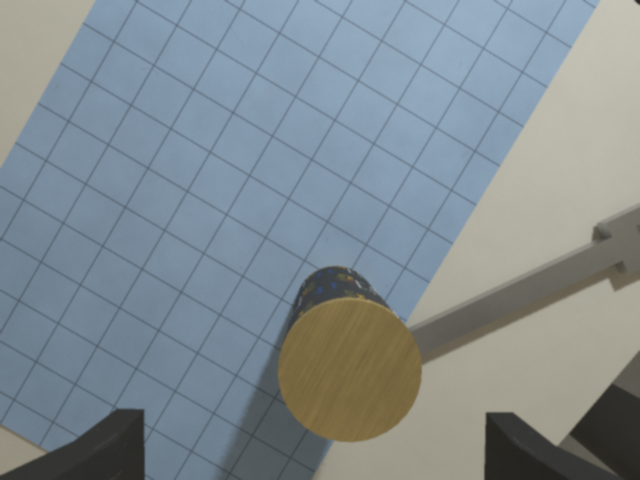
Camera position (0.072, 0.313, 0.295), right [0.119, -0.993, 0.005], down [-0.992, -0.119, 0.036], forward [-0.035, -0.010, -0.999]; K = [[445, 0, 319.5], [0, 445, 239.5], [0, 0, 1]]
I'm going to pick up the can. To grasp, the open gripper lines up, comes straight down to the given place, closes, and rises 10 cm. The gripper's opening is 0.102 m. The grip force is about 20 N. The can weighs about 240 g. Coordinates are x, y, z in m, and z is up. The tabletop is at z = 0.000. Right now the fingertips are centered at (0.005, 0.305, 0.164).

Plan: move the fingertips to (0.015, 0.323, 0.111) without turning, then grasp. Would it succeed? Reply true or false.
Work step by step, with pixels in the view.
Open fingertips: (154, 354) and (398, 356)
Their height above the table: 0.111 m
Way in: a finger hits the can at (409, 405).
Answer: false

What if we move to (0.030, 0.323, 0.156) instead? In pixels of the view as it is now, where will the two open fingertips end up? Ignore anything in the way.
(107, 350) and (429, 353)

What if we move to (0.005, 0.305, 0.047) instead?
(225, 342) and (406, 343)

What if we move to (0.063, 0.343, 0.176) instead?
(8, 239) and (390, 243)

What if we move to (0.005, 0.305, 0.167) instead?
(141, 450) and (488, 453)

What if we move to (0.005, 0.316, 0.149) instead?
(129, 419) and (434, 422)

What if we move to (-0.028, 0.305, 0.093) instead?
(197, 439) and (417, 441)

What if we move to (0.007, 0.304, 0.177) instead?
(134, 464) and (509, 468)
